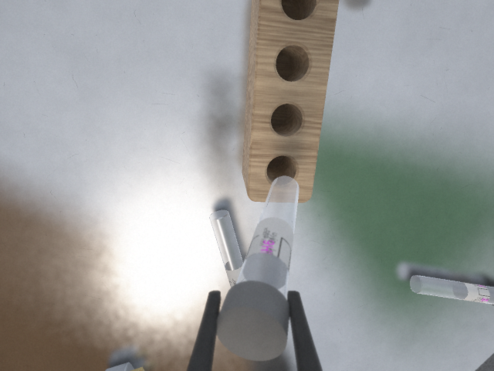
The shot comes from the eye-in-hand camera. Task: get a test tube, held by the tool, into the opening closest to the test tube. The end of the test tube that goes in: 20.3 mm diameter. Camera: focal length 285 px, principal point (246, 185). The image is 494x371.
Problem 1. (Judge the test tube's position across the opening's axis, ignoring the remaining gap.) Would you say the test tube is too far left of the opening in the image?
Yes
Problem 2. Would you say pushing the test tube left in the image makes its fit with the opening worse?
Yes
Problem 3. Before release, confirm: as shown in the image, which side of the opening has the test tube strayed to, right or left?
Left
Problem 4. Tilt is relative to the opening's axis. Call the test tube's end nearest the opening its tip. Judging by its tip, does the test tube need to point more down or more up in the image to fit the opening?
down
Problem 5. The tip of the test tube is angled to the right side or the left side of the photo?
It is angled to the right side.
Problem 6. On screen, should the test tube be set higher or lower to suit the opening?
higher
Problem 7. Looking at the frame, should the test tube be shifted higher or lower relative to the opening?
Higher
